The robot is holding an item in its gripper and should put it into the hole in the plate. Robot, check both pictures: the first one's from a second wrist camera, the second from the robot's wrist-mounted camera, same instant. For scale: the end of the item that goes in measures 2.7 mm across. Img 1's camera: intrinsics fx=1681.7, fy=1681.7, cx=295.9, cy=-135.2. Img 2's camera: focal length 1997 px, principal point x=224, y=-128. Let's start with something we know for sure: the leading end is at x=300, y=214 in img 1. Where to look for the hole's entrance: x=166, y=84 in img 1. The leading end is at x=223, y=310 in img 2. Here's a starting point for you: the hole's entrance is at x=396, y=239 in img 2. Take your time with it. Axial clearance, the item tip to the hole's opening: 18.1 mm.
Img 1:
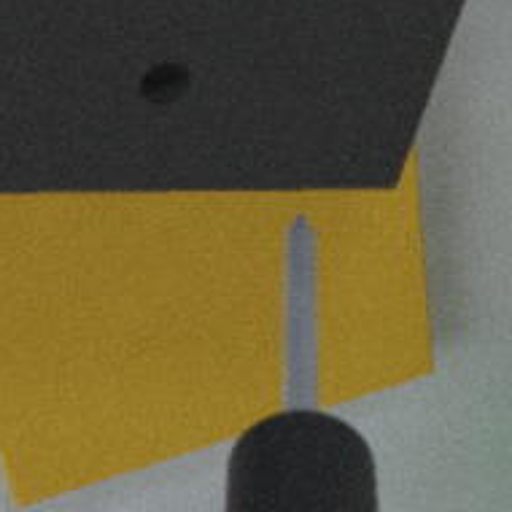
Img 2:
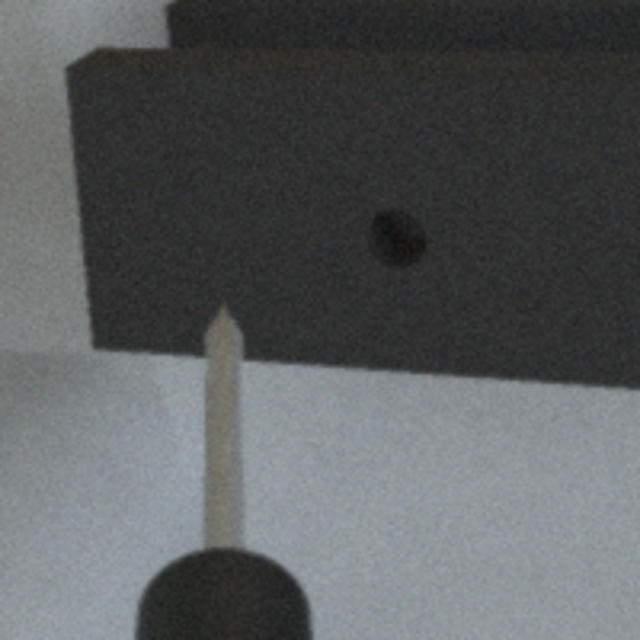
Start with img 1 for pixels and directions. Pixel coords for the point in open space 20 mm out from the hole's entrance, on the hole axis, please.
x=218, y=227

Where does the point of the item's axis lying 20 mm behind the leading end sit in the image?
x=300, y=344

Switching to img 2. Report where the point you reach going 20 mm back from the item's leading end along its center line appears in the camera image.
x=223, y=467

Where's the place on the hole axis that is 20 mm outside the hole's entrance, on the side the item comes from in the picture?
x=321, y=331

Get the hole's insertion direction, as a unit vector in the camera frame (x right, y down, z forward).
[0.36, -0.17, 0.92]

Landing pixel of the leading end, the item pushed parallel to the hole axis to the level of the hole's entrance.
x=300, y=230

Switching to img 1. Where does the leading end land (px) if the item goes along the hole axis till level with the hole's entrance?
x=246, y=88

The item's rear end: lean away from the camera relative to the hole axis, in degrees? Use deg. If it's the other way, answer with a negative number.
-19.0

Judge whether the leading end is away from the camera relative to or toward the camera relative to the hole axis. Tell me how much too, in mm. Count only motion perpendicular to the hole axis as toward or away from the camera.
5 mm away

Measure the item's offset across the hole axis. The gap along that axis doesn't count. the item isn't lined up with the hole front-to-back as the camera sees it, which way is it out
back, away from the camera
